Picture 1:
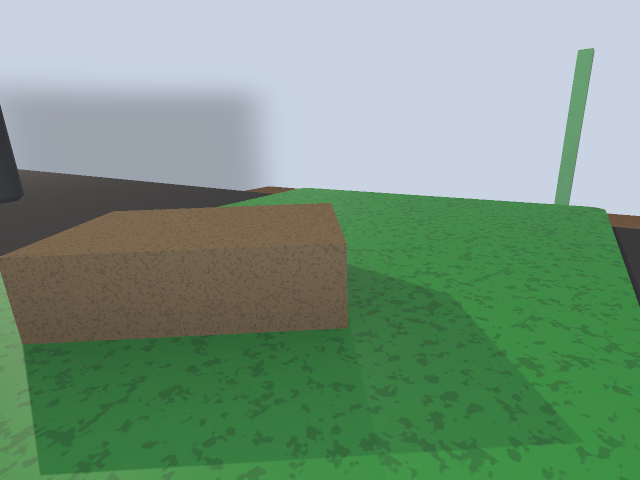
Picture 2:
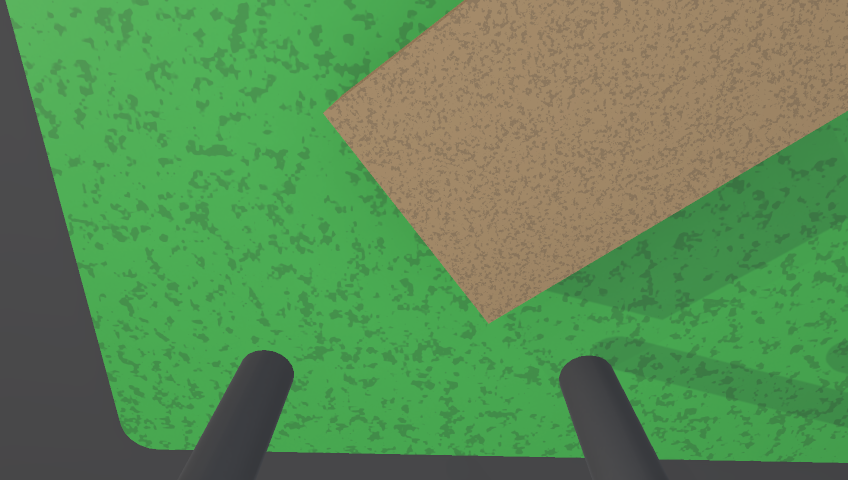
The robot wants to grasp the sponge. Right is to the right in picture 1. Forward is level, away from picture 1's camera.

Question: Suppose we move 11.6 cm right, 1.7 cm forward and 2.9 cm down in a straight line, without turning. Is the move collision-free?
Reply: No
